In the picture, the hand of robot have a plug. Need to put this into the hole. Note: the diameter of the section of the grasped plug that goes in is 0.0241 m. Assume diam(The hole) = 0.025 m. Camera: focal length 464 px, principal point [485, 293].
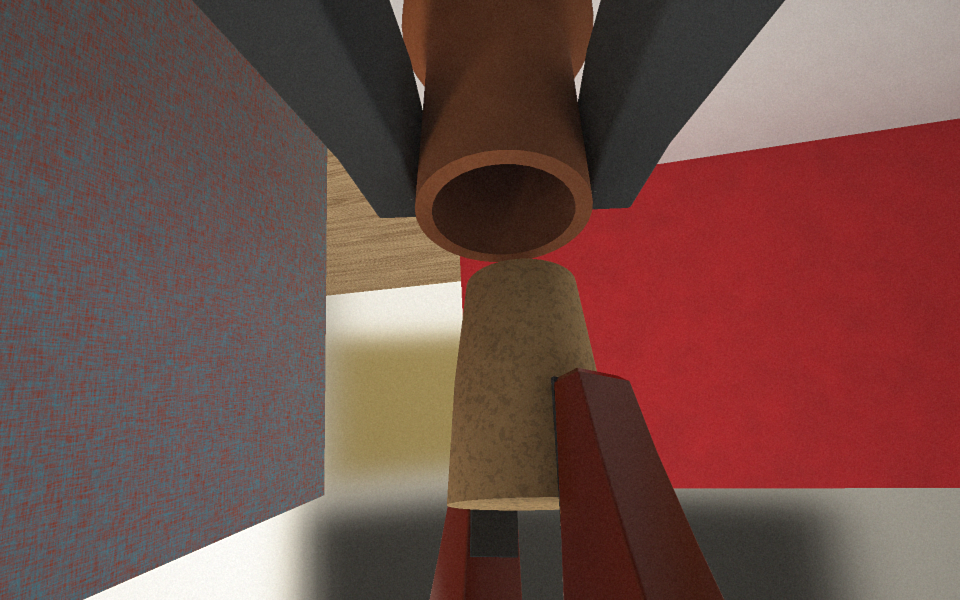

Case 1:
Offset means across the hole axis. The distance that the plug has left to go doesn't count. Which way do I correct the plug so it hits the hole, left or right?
left
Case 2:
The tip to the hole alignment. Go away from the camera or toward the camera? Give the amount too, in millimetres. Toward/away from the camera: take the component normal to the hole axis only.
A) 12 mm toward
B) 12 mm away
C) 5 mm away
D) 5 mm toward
A
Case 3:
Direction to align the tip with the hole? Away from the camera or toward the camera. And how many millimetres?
12 mm toward
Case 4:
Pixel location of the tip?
[520, 288]
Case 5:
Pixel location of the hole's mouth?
[503, 215]
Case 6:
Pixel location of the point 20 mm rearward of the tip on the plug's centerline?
[526, 392]
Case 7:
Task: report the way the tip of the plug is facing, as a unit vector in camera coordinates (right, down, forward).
[-0.01, -0.88, 0.48]
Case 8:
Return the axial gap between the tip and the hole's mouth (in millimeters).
8
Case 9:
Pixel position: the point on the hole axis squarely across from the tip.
[504, 255]
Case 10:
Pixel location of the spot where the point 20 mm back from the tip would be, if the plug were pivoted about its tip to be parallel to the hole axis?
[526, 392]
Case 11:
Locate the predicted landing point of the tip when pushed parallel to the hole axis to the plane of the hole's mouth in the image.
[518, 251]
